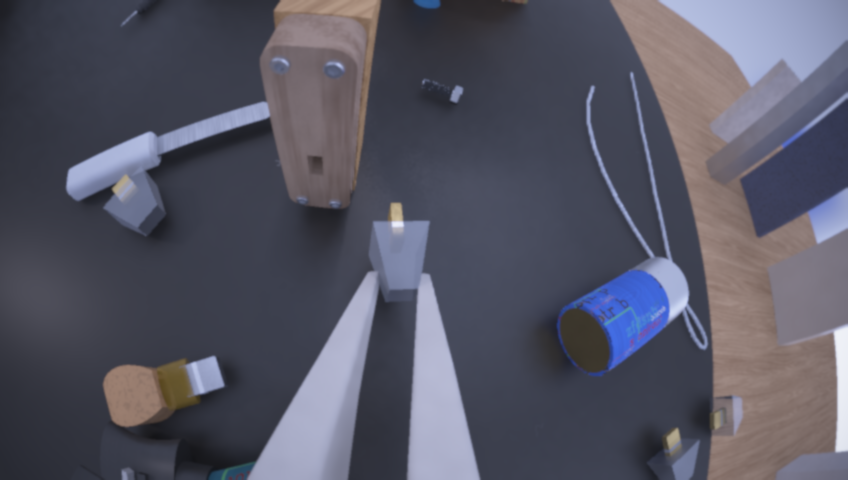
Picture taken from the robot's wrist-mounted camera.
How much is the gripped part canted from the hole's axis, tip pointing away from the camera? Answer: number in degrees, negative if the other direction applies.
5
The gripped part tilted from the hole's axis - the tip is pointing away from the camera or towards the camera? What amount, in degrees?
away, 5°
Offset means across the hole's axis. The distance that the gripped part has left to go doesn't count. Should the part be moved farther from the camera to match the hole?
No
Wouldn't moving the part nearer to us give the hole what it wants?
Yes
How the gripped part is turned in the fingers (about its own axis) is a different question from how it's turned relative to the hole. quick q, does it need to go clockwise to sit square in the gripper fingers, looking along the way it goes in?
no
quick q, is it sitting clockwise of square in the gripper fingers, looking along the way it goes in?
yes
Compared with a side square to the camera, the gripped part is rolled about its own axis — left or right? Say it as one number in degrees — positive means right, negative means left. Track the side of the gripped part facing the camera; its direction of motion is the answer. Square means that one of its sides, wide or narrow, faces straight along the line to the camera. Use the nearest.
9
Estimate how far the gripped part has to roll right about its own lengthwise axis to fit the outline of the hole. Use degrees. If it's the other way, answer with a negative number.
0
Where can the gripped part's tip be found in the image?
(394, 210)
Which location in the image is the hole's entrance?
(315, 165)
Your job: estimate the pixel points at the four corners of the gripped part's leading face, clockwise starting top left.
(390, 203), (400, 203), (397, 216), (387, 216)
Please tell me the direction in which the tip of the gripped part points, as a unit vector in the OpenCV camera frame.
[-0.12, -0.90, 0.43]
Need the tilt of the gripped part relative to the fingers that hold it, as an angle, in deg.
38°
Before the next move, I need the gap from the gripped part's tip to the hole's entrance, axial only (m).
0.006 m
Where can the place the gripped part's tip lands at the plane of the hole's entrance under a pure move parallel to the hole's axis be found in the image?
(395, 196)
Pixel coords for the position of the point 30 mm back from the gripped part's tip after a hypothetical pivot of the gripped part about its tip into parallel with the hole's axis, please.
(387, 291)
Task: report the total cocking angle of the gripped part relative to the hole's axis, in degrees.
9°
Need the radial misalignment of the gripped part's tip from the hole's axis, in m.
0.032 m
